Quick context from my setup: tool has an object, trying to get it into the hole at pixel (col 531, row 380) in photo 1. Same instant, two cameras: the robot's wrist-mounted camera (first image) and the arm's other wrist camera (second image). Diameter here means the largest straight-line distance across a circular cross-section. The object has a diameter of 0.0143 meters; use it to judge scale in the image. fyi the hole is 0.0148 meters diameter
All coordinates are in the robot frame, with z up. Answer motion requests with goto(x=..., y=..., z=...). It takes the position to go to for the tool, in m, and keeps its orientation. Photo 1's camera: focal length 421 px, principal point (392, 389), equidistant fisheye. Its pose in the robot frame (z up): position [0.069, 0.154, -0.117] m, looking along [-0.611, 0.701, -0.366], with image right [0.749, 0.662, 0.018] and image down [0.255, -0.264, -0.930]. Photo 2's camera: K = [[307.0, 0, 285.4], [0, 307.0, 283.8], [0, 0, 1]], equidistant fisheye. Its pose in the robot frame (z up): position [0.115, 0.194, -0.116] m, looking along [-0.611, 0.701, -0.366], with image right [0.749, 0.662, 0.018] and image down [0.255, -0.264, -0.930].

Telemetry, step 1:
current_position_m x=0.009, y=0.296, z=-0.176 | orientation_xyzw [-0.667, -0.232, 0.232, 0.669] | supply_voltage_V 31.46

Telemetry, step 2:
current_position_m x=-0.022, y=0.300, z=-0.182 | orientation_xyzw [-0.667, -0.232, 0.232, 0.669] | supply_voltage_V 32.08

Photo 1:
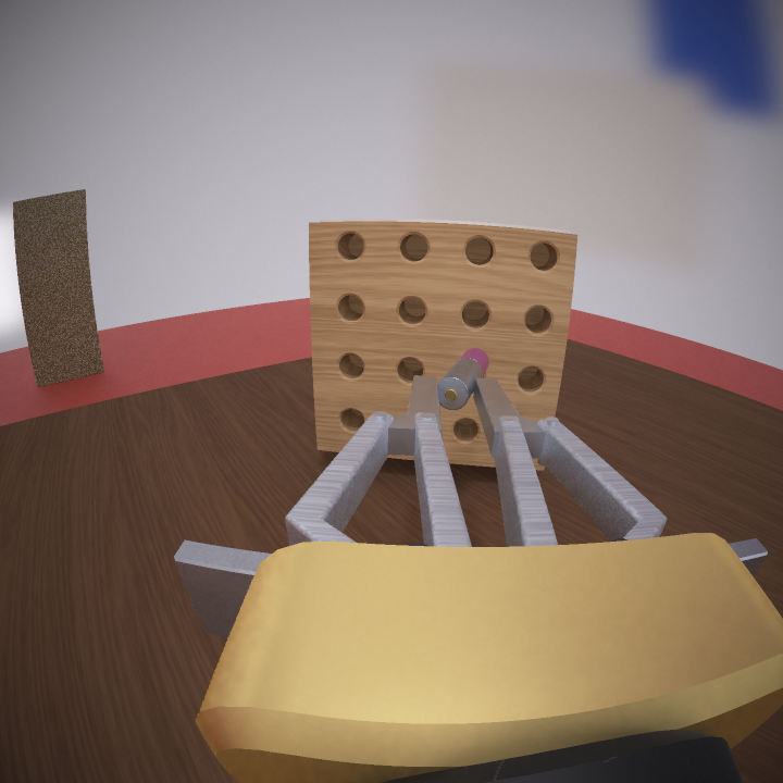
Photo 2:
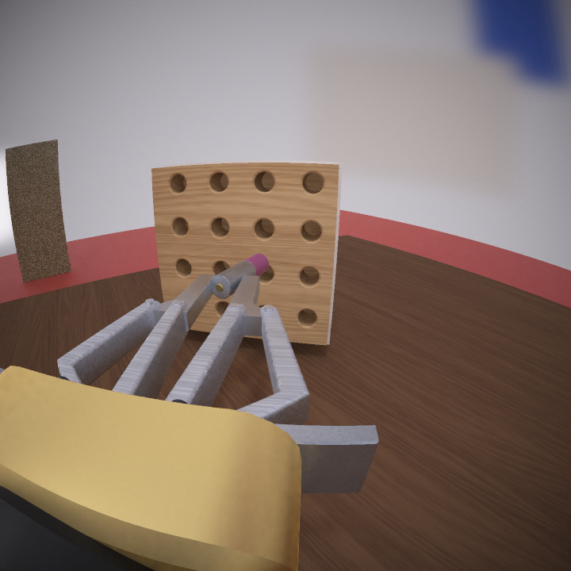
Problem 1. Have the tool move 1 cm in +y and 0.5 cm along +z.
goto(x=-0.022, y=0.310, z=-0.177)
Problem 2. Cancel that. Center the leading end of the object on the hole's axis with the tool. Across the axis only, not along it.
goto(x=0.006, y=0.318, z=-0.196)
